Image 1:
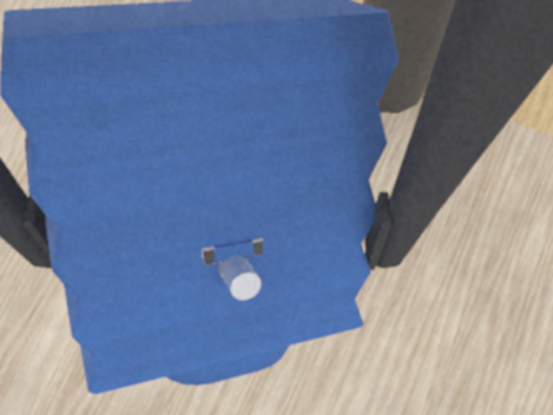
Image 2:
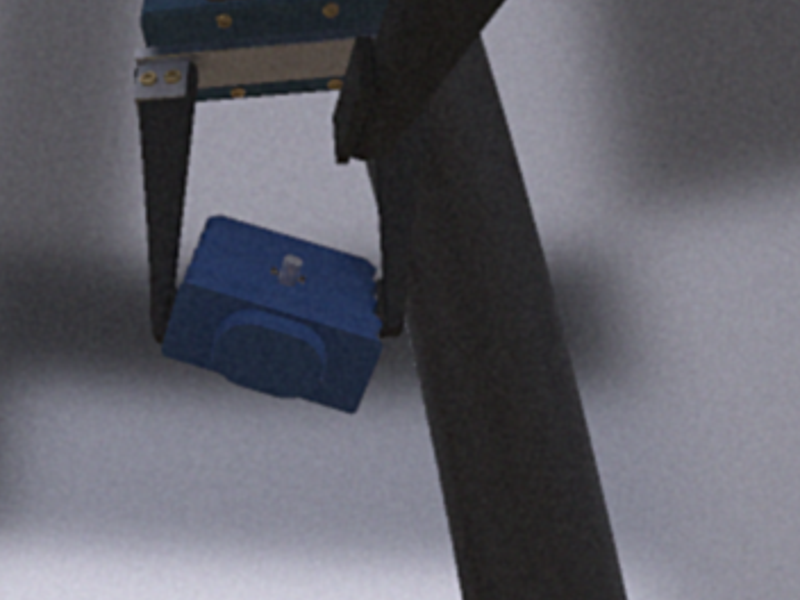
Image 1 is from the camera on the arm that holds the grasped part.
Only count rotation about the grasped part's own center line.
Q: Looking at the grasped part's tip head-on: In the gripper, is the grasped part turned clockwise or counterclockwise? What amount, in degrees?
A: 21° clockwise
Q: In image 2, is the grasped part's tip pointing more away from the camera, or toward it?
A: toward
